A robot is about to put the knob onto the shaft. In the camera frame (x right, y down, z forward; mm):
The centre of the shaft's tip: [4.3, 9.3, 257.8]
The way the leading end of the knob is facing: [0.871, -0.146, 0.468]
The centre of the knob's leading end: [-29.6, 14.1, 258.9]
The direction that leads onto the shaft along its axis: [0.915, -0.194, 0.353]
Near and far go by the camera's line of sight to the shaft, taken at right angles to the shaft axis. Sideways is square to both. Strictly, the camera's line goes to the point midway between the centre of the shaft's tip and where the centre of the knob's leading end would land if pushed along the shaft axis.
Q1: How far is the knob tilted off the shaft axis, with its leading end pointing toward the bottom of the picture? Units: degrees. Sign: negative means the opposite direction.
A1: 2

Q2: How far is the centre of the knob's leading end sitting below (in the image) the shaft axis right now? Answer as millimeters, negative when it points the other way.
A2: -3

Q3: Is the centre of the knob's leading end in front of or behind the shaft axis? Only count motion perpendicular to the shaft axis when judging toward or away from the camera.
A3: behind

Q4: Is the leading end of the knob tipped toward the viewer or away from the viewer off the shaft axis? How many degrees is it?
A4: 7 deg away
